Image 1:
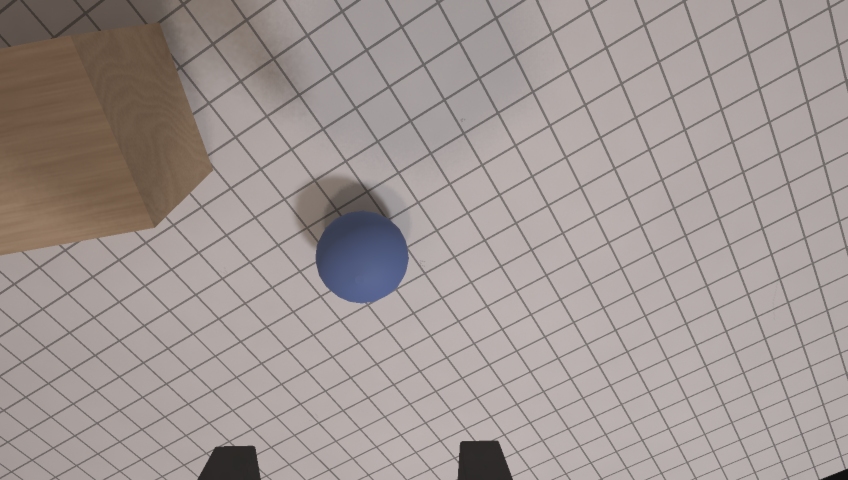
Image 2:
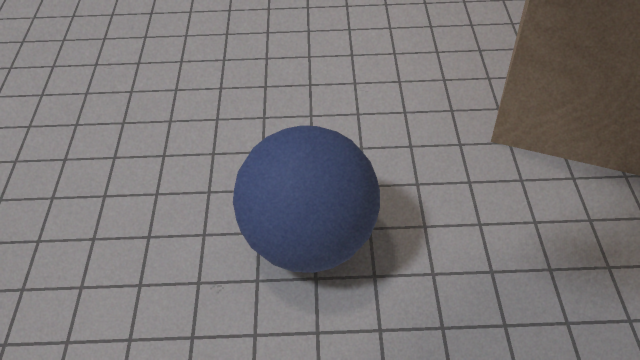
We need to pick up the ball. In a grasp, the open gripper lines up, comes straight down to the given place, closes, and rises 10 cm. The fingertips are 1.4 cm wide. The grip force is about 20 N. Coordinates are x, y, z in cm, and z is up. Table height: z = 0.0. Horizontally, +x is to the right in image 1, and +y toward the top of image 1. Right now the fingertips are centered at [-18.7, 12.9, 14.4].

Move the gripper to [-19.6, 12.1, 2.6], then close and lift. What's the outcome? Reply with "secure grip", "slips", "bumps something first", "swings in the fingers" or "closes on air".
secure grip

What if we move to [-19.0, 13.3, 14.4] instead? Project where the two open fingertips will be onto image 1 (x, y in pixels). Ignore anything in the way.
[247, 456] and [450, 452]

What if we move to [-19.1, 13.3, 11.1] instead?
[271, 368] and [435, 365]
